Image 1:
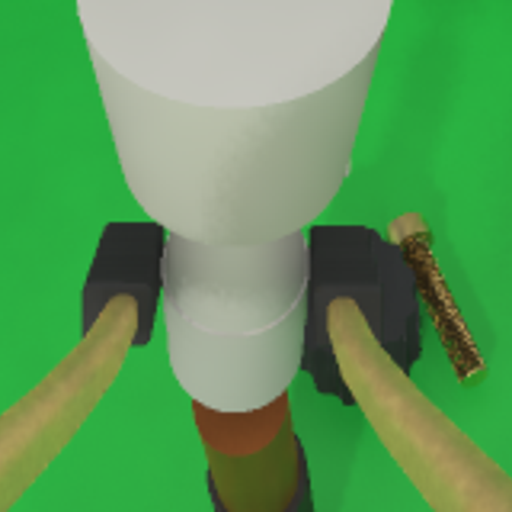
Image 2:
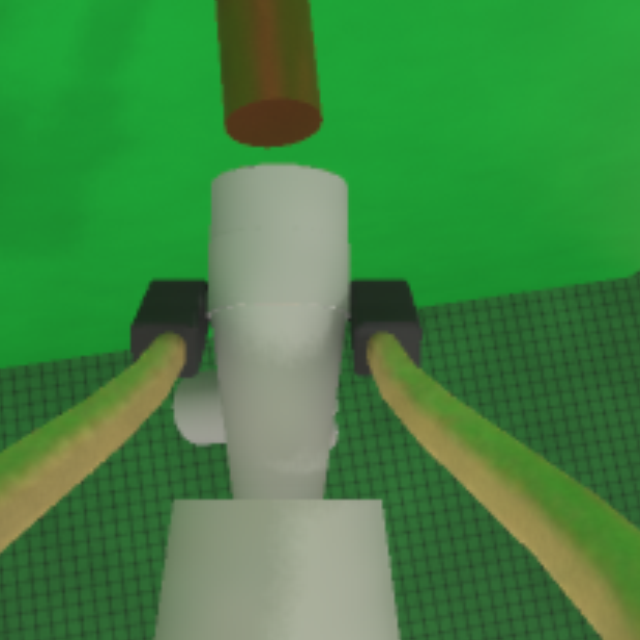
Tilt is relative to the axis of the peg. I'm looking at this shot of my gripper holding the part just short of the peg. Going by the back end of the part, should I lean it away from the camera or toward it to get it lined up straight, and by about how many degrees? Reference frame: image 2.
Toward the camera, 7°
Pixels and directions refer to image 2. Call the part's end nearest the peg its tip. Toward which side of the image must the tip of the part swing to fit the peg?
Left
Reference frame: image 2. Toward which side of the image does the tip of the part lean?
Right
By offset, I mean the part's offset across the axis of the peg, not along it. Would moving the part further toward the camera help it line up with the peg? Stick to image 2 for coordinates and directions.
Yes
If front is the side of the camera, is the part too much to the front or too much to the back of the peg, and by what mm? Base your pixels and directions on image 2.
Too much to the back, 6.0 mm.
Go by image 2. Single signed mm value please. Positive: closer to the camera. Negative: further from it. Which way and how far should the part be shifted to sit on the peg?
6.0
